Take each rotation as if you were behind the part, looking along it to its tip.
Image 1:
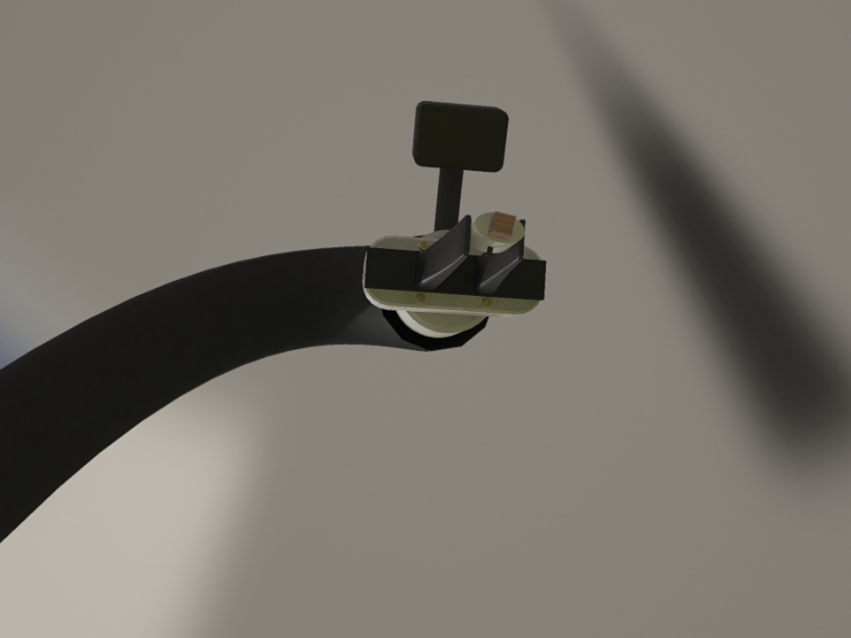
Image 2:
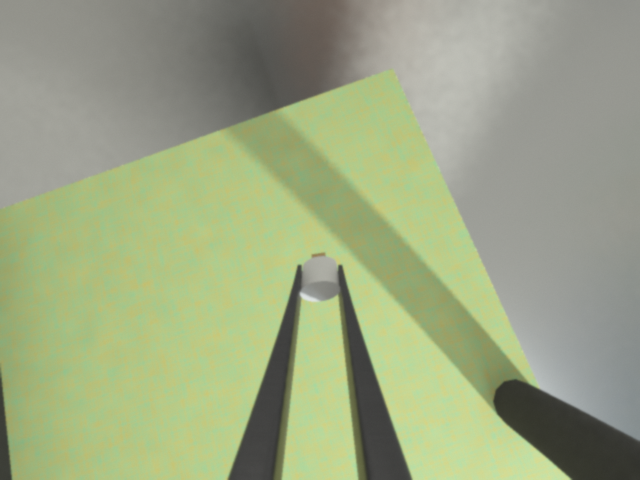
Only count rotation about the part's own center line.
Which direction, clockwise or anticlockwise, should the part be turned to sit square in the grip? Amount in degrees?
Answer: 9° clockwise

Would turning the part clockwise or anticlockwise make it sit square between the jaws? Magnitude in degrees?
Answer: 9° clockwise
